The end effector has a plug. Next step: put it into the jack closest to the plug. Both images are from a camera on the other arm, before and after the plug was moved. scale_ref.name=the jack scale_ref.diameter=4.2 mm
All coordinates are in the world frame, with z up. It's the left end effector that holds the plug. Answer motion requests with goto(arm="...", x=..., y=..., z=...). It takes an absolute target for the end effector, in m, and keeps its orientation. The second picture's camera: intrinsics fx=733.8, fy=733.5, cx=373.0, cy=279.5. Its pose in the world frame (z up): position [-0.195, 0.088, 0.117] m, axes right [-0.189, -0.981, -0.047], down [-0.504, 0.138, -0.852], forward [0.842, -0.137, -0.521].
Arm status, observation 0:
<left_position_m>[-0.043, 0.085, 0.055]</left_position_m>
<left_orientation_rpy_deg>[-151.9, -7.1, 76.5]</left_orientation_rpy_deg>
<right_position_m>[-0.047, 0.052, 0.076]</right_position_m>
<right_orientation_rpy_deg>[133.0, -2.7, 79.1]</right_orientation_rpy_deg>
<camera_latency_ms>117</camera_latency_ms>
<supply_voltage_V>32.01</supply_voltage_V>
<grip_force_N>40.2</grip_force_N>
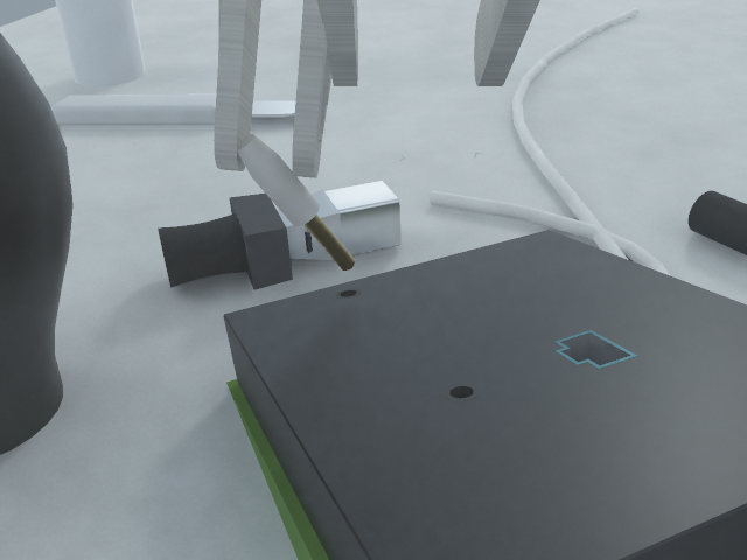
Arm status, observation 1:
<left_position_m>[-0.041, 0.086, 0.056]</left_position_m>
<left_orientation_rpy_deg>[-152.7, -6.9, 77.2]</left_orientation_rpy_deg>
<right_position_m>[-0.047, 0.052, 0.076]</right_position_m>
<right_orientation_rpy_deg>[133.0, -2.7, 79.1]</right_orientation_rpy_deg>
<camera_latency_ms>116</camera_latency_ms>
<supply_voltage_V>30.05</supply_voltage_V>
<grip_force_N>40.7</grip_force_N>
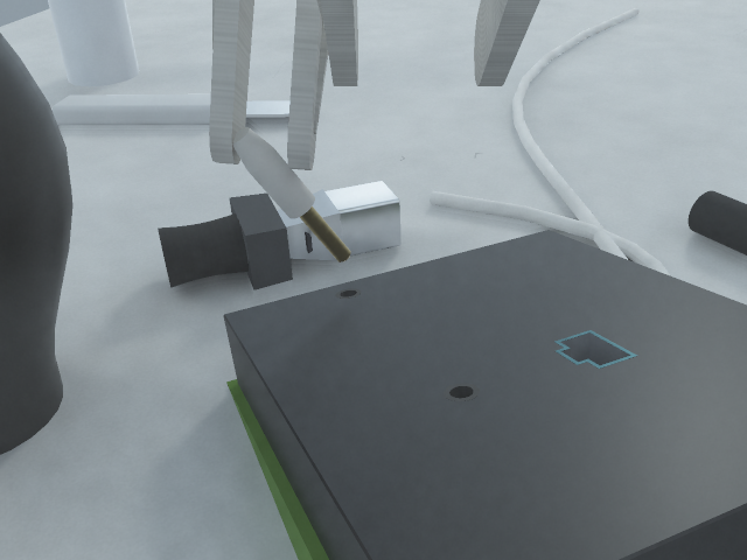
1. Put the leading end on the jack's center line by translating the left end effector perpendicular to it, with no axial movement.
goto(arm="left", x=-0.042, y=0.087, z=0.056)
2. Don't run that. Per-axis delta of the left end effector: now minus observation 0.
[0.002, 0.001, 0.001]
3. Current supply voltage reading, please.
30.05 V
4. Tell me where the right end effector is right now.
[-0.047, 0.052, 0.076]
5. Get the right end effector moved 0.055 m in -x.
goto(arm="right", x=-0.102, y=0.052, z=0.076)
